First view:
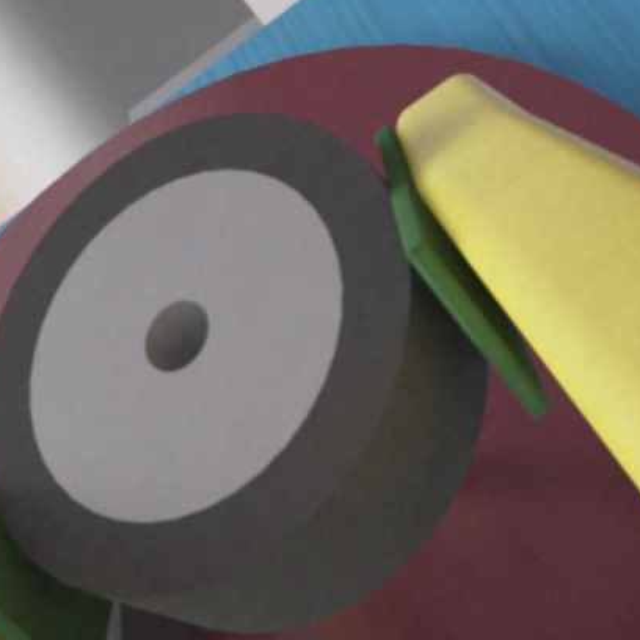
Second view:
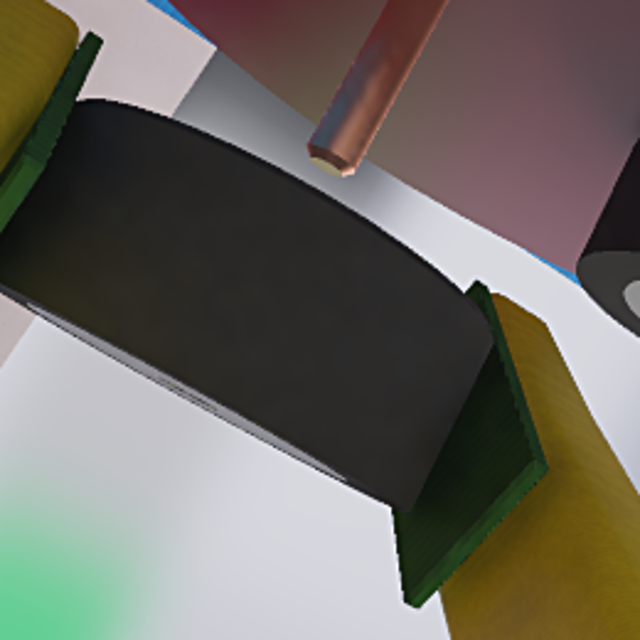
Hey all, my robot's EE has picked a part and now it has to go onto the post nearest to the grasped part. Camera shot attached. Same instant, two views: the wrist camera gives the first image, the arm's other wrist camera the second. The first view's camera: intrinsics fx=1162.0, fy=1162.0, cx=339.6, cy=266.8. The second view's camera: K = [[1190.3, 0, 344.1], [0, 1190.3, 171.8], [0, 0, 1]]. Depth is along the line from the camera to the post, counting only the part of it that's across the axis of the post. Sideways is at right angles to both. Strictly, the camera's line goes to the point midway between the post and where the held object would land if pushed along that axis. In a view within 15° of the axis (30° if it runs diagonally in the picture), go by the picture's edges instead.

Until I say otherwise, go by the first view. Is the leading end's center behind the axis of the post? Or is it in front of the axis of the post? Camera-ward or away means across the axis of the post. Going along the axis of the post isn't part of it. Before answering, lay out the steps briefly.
The first view: leading end at (278, 399), post at (292, 407)
The second view: leading end at (279, 227), post at (326, 166)
Let g be the gap along the axis, d the offset away from the first view's camera, and s the offset downward in the first view
s ≈ 0.0 mm
In the first view it looks 1.6 mm out along the axis: 0.59 g + 0.81 d = 1.6
In the second view it looks 7.2 mm out along the axis: 0.97 g + 0.24 d - 0.06 s = 7.2
Solving: g = 8.5 mm, d = -4.2 mm
Final answer: In front
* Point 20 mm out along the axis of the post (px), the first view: (187, 342)
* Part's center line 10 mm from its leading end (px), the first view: (224, 365)
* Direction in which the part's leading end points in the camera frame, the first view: [0.47, 0.41, 0.78]
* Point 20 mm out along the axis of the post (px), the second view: (228, 341)
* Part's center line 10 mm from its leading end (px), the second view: (228, 318)
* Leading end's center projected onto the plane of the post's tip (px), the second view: (321, 152)
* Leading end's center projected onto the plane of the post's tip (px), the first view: (319, 424)
